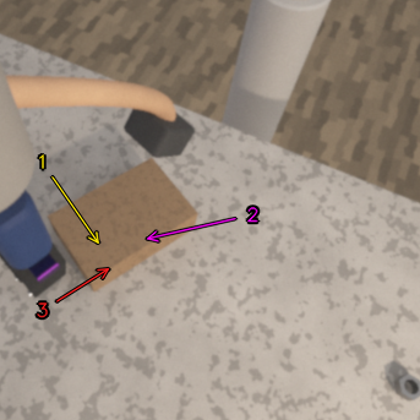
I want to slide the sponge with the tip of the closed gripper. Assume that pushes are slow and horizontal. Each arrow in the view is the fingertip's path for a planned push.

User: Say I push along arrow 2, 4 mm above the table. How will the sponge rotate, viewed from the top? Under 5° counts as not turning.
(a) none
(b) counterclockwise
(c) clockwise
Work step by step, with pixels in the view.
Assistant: The push goes from (235, 218) to (147, 238).
In the view, it goes mostly left.
The center of mass is at (124, 222). Projected to the push's height, it's at (124, 227).
The push's line passes below the center of mass.
Pushing left, below the center of mass, turns it clockwise.
Answer: c
